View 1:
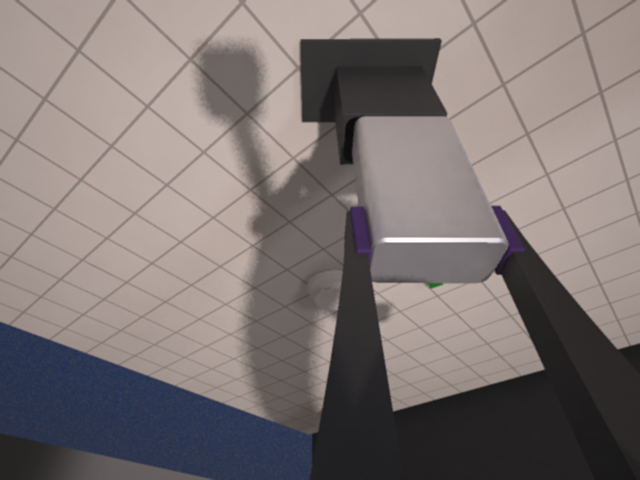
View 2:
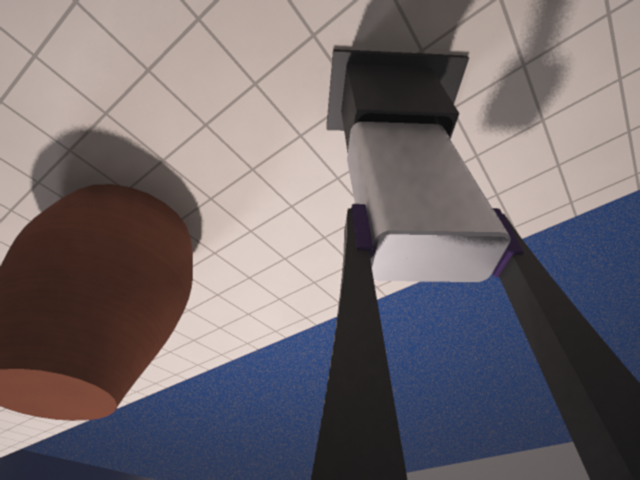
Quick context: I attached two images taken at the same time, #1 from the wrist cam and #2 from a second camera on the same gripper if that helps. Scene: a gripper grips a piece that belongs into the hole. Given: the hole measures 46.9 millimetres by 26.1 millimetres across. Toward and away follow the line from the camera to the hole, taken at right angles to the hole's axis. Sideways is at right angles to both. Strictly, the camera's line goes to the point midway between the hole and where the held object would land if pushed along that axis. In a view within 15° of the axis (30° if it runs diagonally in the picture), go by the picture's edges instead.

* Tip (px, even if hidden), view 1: [399, 138]
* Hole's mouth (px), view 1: [390, 140]
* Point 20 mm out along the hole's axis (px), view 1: [397, 163]
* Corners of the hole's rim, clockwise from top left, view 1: [345, 117], [444, 116], [431, 162], [342, 162]
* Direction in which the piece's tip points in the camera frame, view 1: [0.01, -0.74, 0.68]
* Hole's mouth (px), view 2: [401, 139]
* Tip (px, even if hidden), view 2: [394, 145]
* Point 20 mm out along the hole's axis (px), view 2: [409, 161]
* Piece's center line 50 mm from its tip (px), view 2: [417, 208]
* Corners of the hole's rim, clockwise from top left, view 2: [358, 112], [456, 116], [440, 162], [351, 159]
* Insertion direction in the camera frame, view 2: [-0.01, -0.70, 0.71]
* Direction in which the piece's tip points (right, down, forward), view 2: [-0.03, -0.68, 0.73]
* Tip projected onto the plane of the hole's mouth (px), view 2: [393, 143]
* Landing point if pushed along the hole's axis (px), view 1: [399, 136]

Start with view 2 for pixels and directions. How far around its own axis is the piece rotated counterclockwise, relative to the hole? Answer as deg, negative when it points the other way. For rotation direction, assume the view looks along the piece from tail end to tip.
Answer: 0

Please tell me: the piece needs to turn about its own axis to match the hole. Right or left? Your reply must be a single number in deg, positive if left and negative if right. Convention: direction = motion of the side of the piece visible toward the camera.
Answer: 0

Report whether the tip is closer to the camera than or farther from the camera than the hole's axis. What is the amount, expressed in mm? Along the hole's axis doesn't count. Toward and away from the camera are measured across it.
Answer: Farther, 1 mm

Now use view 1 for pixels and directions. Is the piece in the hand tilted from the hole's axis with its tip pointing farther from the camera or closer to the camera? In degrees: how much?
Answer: Closer, 1 deg
